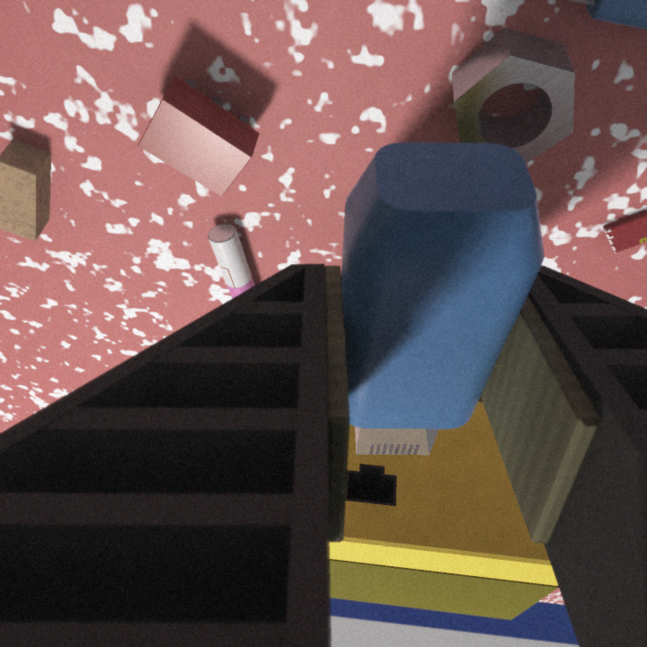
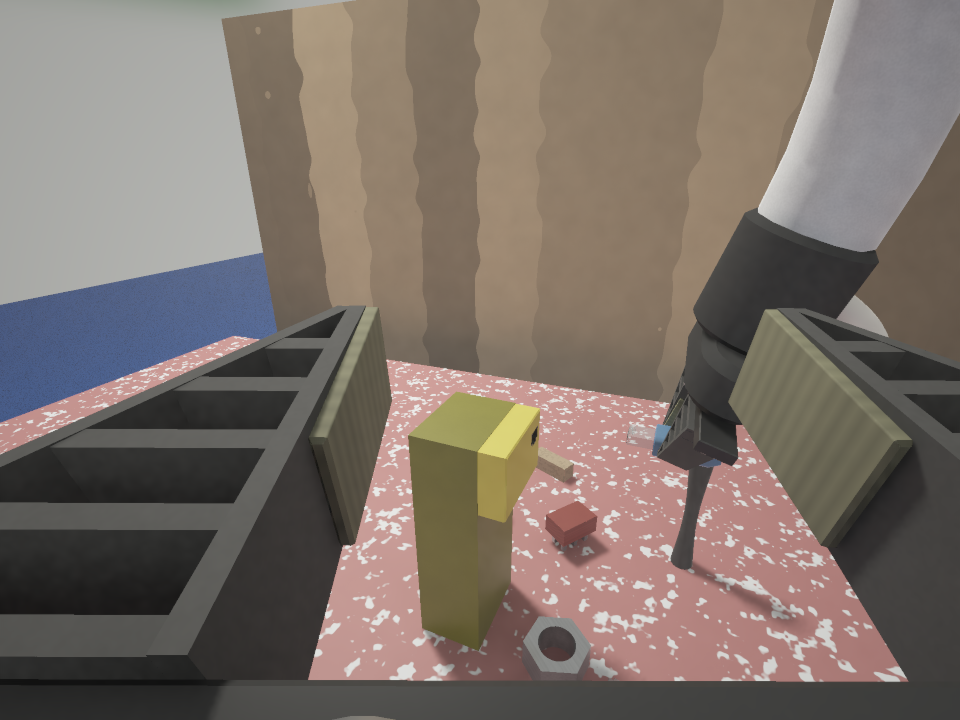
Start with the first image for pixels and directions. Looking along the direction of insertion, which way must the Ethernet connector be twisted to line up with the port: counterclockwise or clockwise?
clockwise
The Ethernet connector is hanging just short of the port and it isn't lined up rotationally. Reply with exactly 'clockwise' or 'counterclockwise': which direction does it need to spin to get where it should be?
clockwise
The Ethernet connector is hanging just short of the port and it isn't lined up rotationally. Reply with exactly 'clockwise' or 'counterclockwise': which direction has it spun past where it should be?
counterclockwise
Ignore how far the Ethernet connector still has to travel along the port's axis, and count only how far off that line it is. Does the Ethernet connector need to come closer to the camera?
No.
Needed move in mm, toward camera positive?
-14 mm
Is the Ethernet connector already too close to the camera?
Yes
